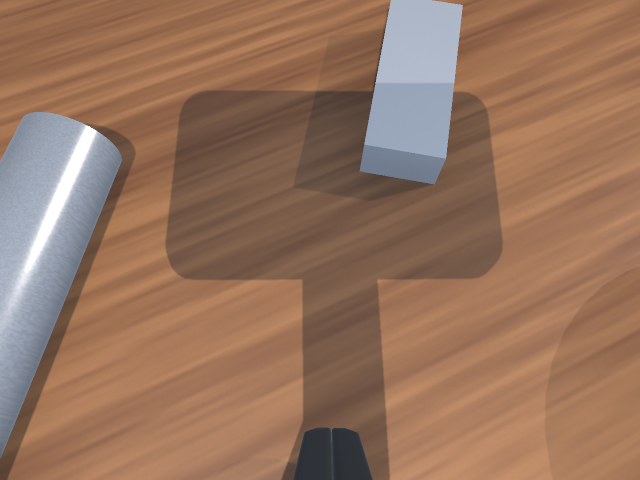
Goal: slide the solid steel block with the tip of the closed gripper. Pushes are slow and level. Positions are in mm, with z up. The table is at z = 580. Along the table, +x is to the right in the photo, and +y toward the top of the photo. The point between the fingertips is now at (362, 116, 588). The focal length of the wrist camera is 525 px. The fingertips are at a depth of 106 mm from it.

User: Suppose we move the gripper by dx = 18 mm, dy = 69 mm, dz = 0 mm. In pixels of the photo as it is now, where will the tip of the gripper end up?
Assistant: (398, 151)

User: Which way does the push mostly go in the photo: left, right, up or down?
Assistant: up

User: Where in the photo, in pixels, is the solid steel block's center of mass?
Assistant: (412, 85)

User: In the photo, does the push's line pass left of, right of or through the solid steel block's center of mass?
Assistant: Through it

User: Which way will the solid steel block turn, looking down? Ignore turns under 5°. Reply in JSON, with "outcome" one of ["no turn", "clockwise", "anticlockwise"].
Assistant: {"outcome": "no turn"}

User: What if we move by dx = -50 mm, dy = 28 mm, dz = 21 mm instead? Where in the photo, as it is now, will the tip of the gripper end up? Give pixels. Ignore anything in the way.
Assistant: (64, 271)

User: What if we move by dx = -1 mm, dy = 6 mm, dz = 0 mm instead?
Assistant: (327, 409)

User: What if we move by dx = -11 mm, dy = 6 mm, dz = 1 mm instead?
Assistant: (277, 408)
